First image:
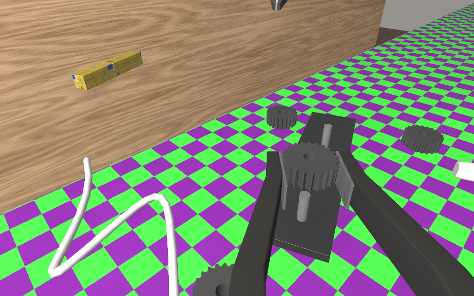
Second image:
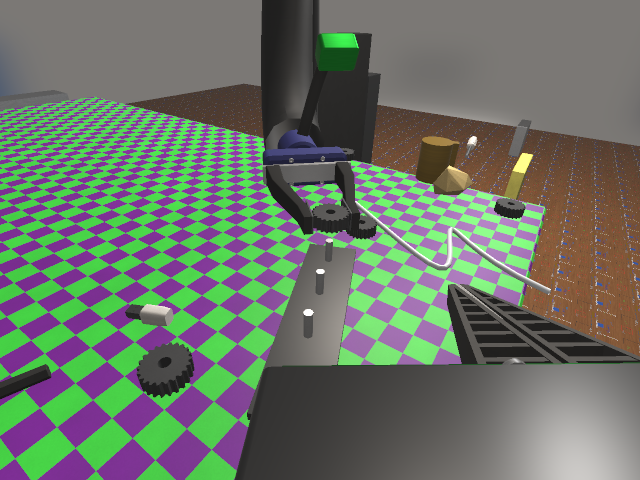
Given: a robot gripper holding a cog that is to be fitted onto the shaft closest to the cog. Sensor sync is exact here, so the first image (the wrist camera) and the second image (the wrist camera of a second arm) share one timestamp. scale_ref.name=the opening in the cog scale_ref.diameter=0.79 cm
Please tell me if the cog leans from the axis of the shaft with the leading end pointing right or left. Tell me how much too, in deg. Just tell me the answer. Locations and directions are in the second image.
0.0 degrees
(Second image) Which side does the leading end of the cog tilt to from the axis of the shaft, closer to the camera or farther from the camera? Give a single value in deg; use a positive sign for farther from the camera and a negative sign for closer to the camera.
0.2
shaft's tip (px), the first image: (304, 194)
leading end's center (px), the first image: (308, 173)
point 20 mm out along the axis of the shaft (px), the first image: (308, 168)
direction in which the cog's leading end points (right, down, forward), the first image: [0.02, 0.83, 0.55]
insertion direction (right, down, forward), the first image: [0.02, 0.83, 0.56]
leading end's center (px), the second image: (330, 223)
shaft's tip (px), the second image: (329, 240)
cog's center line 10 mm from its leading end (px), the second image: (330, 213)
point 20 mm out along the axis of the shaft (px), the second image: (330, 220)
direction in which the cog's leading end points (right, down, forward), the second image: [-0.03, 0.85, 0.52]
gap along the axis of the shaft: 16.4 mm
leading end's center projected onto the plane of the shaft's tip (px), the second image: (329, 240)
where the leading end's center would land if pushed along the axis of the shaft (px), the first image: (305, 194)
